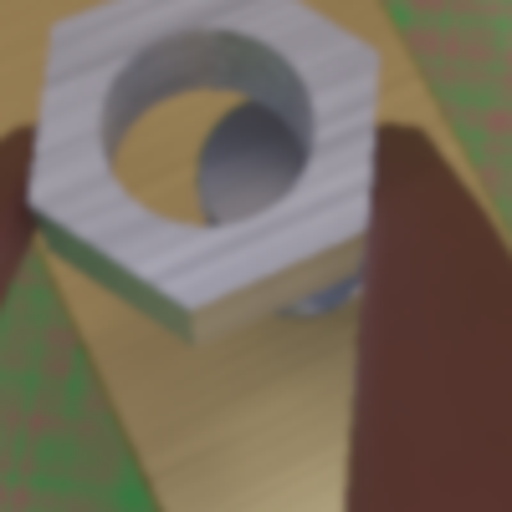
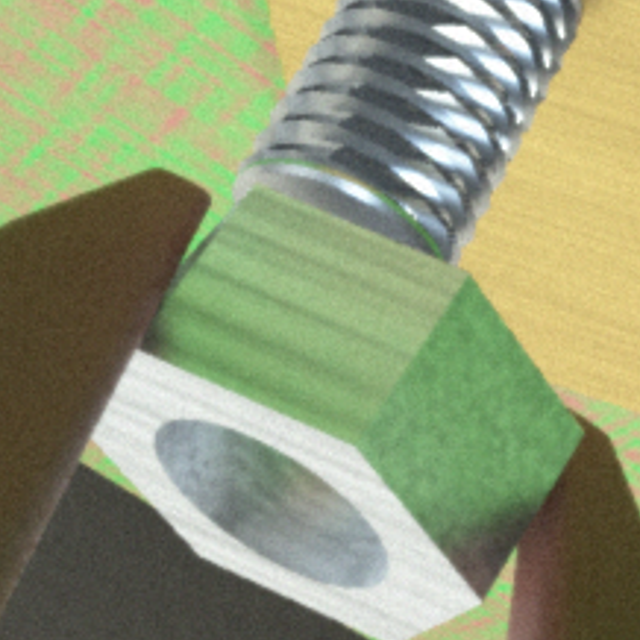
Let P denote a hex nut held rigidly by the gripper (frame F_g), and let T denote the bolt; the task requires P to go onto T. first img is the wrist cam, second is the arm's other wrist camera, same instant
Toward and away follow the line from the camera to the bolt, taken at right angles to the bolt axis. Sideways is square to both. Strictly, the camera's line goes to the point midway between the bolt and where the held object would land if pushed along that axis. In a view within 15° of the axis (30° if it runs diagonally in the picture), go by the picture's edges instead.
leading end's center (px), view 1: [211, 180]
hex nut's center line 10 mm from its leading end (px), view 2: [301, 461]
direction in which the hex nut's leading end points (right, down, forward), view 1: [-0.12, 0.33, 0.94]
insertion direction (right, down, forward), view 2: [0.36, -0.80, 0.49]
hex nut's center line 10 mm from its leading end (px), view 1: [209, 141]
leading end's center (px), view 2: [382, 341]
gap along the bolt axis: 6 mm
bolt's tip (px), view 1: [282, 169]
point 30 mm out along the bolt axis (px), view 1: [250, 38]

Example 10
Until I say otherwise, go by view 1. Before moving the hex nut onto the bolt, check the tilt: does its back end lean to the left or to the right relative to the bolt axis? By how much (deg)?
5° right
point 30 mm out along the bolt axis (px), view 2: [118, 632]
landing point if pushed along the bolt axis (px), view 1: [219, 201]
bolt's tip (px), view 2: [334, 243]
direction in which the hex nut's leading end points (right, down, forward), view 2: [0.44, -0.75, 0.50]
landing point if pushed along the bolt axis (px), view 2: [419, 270]

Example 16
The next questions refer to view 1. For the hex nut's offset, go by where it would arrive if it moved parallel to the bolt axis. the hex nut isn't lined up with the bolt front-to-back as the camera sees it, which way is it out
forward, toward the camera
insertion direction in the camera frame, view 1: [-0.02, 0.33, 0.95]

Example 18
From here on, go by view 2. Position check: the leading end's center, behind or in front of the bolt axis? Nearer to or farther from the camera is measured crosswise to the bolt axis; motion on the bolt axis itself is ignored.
in front

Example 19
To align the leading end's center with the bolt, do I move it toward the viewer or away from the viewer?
away

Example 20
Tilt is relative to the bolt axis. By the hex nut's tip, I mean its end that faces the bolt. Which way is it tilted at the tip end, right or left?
right

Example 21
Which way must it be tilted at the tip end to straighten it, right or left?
left
